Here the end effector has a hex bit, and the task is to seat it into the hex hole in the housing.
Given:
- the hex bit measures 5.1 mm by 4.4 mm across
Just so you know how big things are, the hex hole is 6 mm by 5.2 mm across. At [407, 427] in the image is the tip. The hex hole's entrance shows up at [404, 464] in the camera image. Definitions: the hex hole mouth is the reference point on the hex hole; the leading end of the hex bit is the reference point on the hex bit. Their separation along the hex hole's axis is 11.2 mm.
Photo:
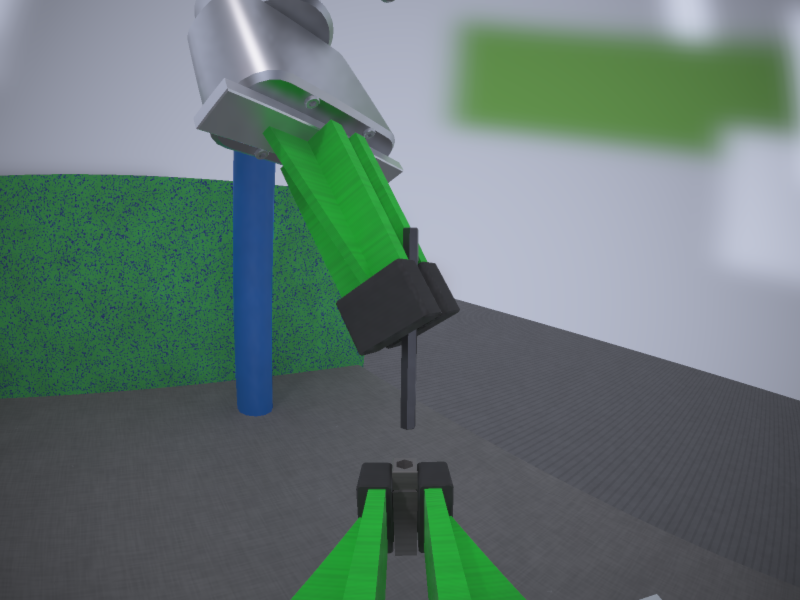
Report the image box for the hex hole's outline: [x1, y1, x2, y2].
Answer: [396, 459, 412, 468]

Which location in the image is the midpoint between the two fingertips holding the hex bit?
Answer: [412, 332]

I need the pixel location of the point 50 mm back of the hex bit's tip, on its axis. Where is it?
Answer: [410, 268]

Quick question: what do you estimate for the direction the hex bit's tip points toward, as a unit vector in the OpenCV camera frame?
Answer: [-0.01, 1.00, 0.05]

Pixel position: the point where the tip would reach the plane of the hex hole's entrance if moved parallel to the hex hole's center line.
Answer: [408, 457]

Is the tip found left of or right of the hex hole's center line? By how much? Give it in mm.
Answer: right, 1.2 mm

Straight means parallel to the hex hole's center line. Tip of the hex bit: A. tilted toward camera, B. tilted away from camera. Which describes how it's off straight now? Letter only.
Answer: A

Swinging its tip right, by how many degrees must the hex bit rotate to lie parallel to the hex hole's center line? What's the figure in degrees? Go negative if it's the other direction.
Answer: 1

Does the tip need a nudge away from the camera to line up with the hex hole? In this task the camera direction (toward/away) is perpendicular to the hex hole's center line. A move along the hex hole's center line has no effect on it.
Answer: no

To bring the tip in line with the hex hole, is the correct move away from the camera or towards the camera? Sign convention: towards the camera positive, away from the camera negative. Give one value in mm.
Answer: 4.3

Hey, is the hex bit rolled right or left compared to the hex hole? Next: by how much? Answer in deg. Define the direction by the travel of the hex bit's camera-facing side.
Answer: Can't tell exactly from this view: somewhere between 28° left and 1° right. I'd look again from closer, or from another side.

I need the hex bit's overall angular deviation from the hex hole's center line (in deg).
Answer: 7°
